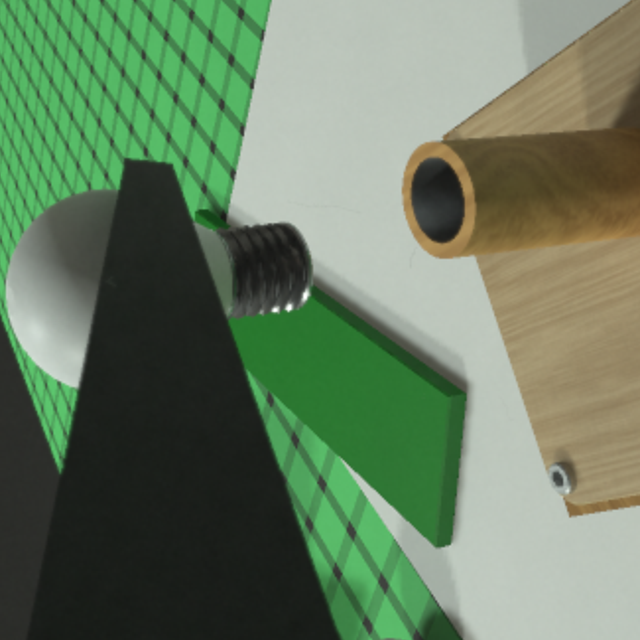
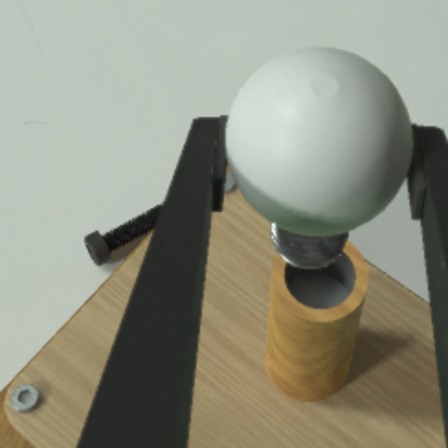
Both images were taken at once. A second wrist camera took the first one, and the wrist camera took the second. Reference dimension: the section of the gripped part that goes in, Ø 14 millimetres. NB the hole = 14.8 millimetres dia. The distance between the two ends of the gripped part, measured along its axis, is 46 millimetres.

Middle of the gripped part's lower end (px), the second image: (308, 234)
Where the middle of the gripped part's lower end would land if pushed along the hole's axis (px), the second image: (299, 310)
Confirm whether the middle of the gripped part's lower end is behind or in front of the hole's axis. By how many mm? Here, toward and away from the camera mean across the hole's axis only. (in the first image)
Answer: In front, 3.5 mm
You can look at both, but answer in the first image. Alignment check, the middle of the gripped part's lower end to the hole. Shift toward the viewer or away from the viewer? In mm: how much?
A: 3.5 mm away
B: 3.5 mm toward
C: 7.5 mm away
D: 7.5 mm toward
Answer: A
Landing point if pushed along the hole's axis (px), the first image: (456, 246)
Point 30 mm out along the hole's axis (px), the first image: (282, 214)
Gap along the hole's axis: 31.3 mm
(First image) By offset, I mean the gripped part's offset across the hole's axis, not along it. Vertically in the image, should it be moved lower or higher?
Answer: Higher
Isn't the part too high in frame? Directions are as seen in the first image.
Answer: No
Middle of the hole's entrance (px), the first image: (436, 200)
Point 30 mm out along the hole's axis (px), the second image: (330, 201)
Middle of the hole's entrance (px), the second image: (320, 274)
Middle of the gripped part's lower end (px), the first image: (292, 265)
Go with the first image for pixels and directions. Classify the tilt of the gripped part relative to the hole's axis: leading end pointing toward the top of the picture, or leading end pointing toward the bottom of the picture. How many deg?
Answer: Up, 1 degree
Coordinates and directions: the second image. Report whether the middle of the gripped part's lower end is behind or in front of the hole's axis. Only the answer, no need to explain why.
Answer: In front
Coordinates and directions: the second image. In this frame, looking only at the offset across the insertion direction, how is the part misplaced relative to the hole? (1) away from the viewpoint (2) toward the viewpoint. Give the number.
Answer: 2
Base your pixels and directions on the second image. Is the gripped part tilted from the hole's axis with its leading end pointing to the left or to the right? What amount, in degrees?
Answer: 0 degrees
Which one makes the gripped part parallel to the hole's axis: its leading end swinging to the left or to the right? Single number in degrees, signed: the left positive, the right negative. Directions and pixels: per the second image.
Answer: 0
